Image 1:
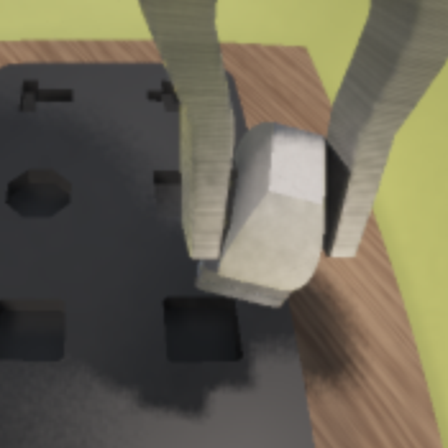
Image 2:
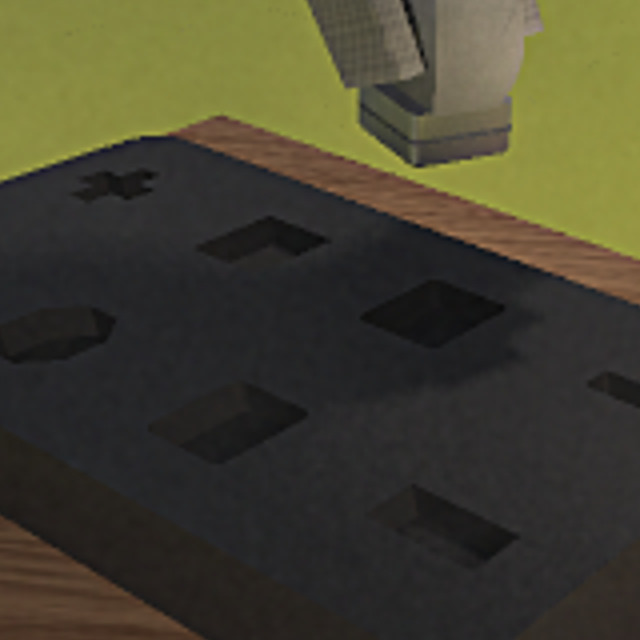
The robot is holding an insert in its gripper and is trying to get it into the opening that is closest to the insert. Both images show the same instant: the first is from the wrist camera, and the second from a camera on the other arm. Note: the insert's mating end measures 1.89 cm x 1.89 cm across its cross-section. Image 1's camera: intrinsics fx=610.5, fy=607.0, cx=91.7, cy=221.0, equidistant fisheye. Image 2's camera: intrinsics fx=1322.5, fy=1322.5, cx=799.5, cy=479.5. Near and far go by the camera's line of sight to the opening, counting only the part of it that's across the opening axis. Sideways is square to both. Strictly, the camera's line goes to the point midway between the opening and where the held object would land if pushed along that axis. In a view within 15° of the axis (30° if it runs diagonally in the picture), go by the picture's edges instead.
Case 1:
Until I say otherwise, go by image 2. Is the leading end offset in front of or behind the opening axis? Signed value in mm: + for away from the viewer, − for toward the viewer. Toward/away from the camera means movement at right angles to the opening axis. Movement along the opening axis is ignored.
1.2
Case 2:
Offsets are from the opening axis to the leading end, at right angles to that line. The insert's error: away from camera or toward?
Away from the camera.
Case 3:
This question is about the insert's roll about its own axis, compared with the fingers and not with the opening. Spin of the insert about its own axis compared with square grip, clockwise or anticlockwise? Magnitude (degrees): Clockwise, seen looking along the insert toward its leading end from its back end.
clockwise, 14 deg
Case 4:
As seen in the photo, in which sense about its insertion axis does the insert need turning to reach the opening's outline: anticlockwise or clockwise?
anticlockwise
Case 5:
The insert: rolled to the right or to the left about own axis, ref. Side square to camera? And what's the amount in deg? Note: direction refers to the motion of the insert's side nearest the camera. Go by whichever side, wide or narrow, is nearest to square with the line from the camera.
right, 31 deg
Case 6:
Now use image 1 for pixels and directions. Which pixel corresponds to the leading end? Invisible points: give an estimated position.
(242, 261)
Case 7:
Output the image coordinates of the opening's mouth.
(202, 328)
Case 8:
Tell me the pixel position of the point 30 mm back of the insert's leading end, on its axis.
(288, 179)
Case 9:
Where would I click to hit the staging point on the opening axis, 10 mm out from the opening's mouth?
(208, 308)
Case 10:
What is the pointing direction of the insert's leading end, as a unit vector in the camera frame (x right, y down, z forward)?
[-0.06, 0.53, 0.85]
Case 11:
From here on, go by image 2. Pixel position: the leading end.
(434, 139)
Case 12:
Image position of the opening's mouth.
(433, 312)
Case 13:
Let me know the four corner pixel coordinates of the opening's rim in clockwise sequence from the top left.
(354, 317), (434, 278), (510, 307), (432, 350)
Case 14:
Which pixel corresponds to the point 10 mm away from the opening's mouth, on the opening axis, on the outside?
(426, 263)
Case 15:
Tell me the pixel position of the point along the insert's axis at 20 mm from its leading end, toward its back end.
(435, 21)
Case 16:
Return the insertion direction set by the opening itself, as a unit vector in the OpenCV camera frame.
[-0.04, 0.81, 0.58]
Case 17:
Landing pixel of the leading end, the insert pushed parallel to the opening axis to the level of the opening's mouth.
(456, 307)
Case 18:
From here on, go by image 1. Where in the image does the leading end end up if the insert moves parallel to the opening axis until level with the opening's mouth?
(217, 333)
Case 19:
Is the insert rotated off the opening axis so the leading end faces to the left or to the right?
left
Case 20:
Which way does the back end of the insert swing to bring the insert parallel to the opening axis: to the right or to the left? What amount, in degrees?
left, 6 deg
